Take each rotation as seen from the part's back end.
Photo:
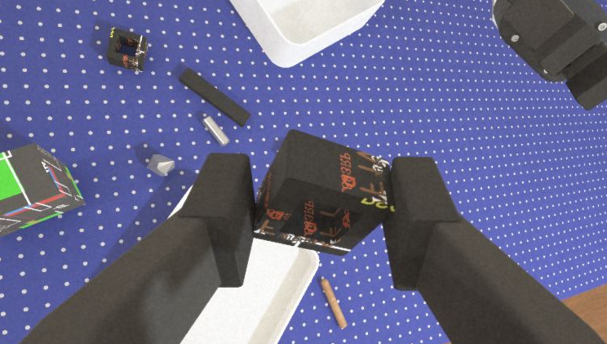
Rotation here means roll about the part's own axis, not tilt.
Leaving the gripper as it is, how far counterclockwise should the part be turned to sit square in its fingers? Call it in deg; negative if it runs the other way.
24

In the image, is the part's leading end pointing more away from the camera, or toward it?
Away

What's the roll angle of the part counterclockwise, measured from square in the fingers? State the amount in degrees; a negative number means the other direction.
-24
